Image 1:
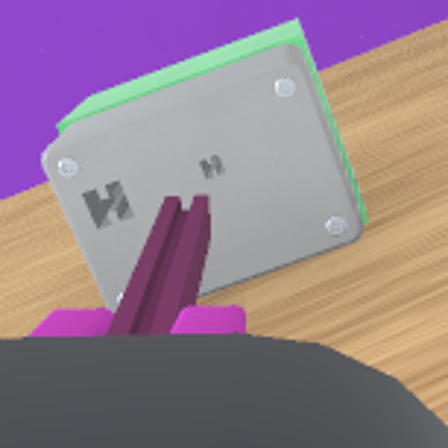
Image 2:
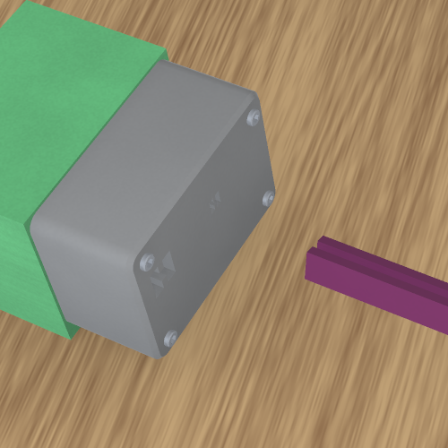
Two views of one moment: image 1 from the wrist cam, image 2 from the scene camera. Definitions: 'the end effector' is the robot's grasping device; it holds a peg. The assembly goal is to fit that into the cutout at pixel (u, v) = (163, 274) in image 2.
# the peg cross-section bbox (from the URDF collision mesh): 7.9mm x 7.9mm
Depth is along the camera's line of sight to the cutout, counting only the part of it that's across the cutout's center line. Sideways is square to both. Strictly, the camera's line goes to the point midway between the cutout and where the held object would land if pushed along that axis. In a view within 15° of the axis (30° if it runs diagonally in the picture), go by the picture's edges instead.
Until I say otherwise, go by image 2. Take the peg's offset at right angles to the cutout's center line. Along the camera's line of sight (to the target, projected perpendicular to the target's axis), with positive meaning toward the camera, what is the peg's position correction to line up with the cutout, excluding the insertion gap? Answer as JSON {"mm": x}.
{"mm": 11.5}

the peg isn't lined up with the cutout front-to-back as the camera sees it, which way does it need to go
forward, toward the camera

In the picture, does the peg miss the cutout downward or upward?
It misses upward in the picture.

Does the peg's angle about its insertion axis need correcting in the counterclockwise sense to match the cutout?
Yes.

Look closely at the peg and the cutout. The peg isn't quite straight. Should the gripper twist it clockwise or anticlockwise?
anticlockwise
